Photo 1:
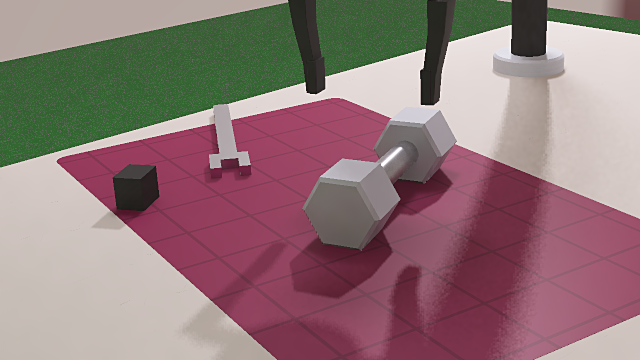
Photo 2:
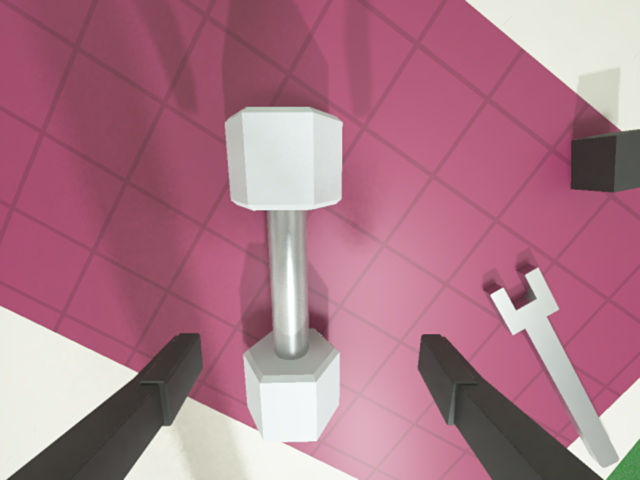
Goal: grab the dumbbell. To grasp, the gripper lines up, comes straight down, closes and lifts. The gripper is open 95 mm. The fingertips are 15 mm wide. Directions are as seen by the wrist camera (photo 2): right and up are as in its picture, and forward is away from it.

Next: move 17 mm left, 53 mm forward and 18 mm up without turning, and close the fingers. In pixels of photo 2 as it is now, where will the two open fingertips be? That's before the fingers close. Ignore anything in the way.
(209, 289) and (362, 290)

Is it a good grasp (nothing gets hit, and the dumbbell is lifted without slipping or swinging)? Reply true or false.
false

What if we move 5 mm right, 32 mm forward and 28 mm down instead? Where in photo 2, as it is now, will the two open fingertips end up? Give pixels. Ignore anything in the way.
(235, 379) and (408, 379)

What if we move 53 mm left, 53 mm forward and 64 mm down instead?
(152, 421) and (305, 420)
